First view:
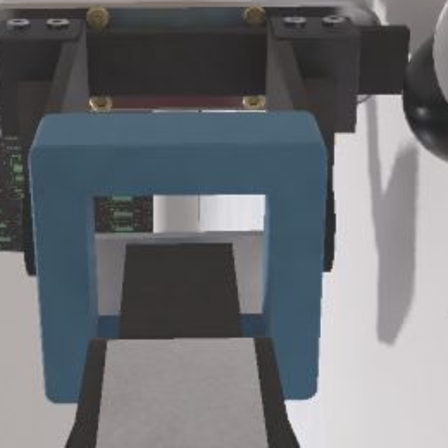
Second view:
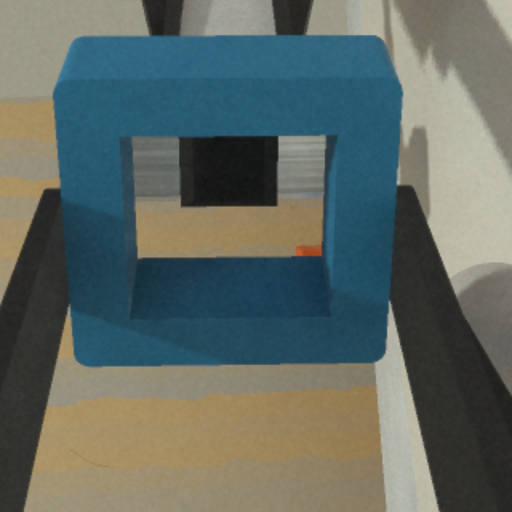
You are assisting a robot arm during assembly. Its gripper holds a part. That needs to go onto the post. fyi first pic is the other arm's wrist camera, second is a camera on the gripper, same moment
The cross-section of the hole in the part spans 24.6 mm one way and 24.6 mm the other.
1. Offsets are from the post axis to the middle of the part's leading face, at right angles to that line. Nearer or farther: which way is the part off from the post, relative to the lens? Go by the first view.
Farther
